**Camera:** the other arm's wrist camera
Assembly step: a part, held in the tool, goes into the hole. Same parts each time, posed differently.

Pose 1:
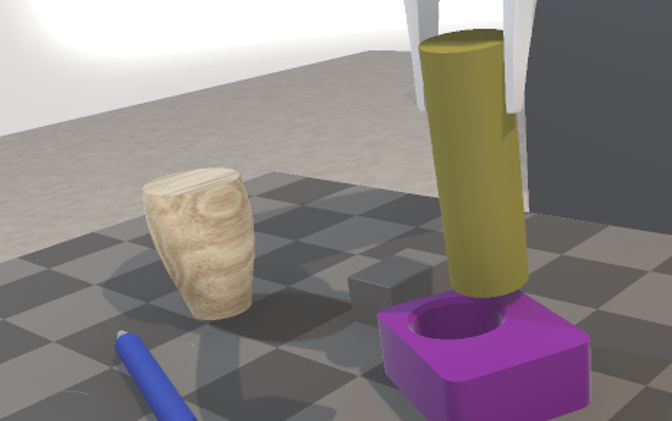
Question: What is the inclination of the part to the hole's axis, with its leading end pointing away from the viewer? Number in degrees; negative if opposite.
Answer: +6

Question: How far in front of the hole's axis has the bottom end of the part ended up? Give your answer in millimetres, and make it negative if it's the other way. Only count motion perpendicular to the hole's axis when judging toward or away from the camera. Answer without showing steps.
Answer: -17.2

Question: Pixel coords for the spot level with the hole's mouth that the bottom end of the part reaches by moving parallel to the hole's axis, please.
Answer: (490, 295)

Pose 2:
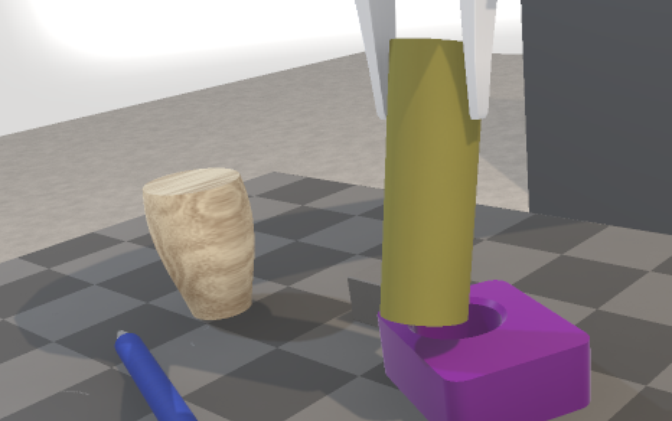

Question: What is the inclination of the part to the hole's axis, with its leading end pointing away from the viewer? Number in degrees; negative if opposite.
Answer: -12

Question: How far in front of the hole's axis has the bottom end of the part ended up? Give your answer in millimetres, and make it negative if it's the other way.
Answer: +18.8

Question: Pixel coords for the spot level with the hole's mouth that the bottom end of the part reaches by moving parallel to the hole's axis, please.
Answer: (427, 343)

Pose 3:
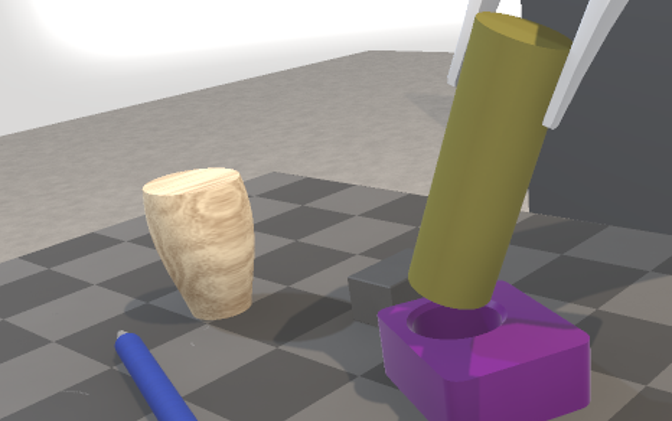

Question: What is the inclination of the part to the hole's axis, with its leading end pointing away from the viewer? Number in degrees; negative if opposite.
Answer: +8

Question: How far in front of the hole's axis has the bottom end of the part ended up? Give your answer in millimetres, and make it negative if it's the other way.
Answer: +10.0

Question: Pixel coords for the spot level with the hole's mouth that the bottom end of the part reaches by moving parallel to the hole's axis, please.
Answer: (454, 329)
